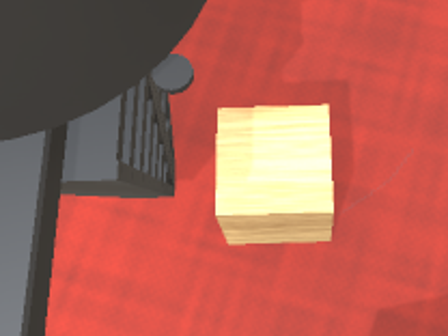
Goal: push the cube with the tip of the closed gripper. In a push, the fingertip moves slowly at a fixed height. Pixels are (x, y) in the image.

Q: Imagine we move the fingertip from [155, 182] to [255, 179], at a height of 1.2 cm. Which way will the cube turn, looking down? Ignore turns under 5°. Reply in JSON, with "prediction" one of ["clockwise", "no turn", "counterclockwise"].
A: {"prediction": "no turn"}
